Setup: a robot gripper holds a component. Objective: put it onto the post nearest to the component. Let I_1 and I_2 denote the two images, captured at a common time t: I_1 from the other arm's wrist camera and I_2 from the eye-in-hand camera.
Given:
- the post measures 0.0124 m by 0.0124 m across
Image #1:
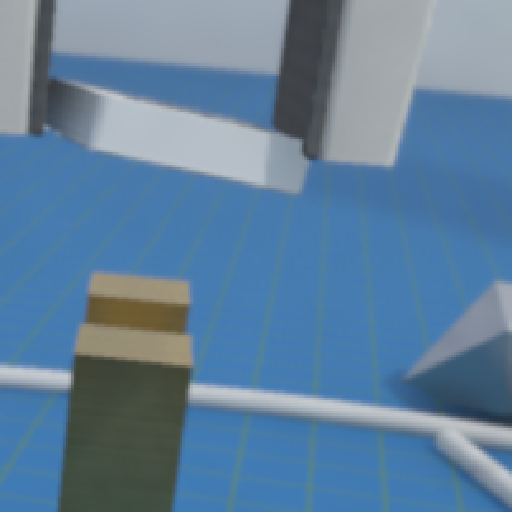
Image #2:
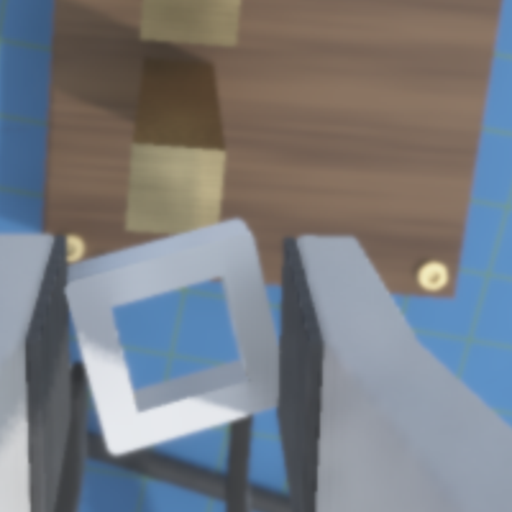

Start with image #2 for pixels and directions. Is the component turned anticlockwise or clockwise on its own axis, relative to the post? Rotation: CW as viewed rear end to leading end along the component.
anticlockwise

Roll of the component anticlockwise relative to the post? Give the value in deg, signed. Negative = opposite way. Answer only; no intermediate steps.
18

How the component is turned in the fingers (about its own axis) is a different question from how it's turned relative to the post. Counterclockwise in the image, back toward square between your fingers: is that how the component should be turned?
No

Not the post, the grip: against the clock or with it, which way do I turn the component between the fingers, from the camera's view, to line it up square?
with

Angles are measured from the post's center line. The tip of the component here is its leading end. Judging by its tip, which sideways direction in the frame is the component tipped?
Left

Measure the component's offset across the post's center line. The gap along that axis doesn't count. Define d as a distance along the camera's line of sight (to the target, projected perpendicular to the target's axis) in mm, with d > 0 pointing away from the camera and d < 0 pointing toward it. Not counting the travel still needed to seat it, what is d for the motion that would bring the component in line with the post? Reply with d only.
-8.0

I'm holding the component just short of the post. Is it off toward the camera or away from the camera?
It's off away from the camera.

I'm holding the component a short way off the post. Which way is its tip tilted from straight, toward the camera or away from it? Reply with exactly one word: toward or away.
away

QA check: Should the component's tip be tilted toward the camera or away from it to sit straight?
The tip should be tilted 4° toward the camera.

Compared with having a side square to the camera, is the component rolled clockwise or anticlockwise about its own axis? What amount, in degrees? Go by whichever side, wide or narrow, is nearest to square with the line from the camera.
clockwise, 3°
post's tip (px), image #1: [134, 344]
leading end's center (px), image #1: [162, 159]
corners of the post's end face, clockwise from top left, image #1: [80, 323], [191, 335], [192, 366], [73, 353]
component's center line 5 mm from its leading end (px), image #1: [175, 108]
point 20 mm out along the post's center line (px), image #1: [155, 158]
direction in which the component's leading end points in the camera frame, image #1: [-0.22, 0.93, 0.28]
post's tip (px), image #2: [175, 191]
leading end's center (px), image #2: [174, 325]
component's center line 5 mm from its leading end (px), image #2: [180, 344]
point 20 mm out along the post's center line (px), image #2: [174, 256]
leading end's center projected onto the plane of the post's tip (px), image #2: [175, 246]
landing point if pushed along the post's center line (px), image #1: [138, 365]
